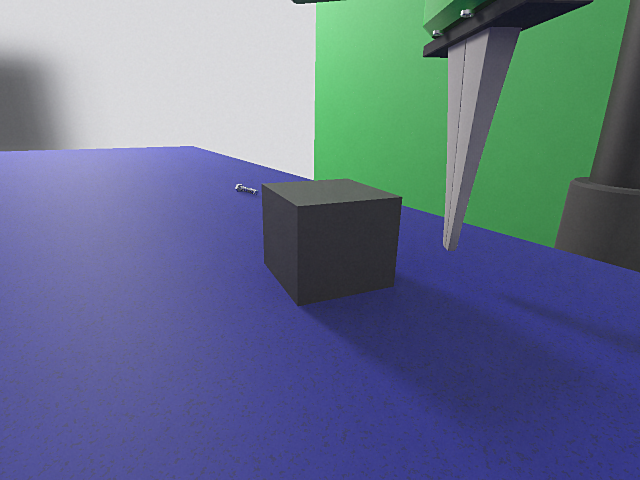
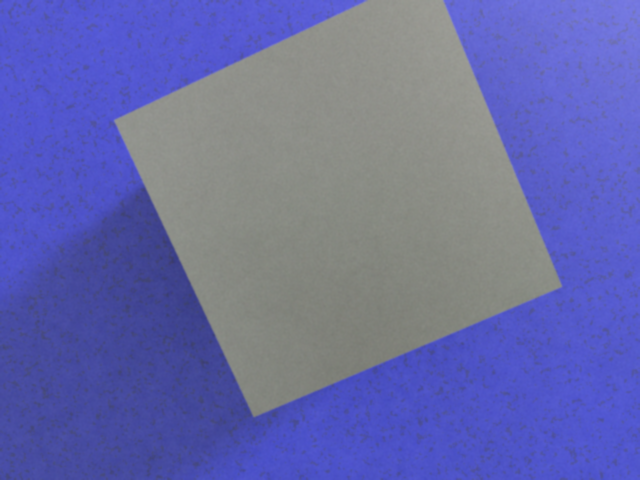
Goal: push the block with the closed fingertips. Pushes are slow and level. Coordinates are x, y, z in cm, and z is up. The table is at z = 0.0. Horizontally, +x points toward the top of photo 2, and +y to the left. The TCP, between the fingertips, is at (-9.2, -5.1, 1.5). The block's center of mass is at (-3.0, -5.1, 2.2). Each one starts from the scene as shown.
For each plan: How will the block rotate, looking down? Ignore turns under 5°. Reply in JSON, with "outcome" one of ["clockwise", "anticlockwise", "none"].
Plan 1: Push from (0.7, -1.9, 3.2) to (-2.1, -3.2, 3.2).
{"outcome": "anticlockwise"}
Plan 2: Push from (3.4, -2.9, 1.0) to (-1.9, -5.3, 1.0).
{"outcome": "clockwise"}
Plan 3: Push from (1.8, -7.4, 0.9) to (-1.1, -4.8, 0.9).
{"outcome": "anticlockwise"}
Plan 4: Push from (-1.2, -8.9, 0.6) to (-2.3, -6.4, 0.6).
{"outcome": "none"}
